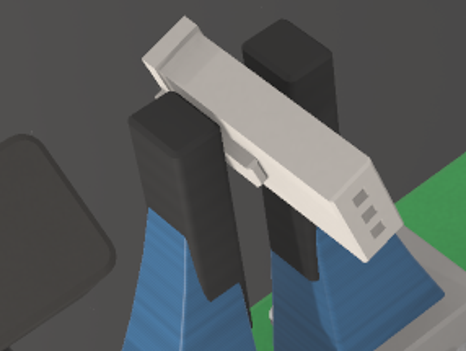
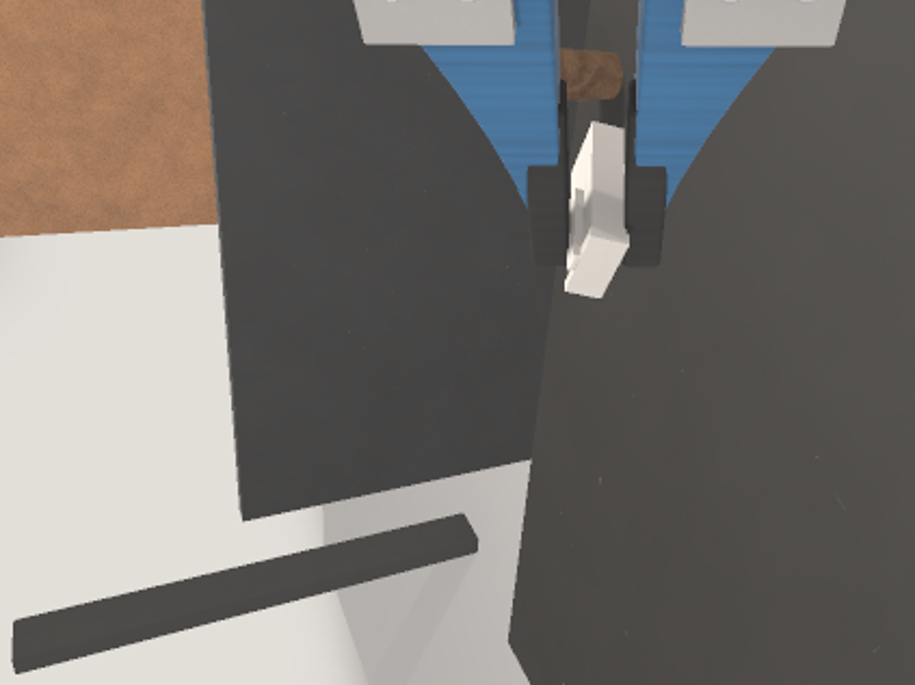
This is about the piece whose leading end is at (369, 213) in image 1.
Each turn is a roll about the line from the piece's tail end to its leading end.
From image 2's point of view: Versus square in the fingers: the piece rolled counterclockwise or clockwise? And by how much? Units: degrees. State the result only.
17.8° clockwise
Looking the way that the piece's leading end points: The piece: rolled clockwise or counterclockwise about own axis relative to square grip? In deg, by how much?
17.8° clockwise
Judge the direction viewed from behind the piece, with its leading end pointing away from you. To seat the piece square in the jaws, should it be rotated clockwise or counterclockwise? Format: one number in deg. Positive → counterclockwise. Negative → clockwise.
17.8
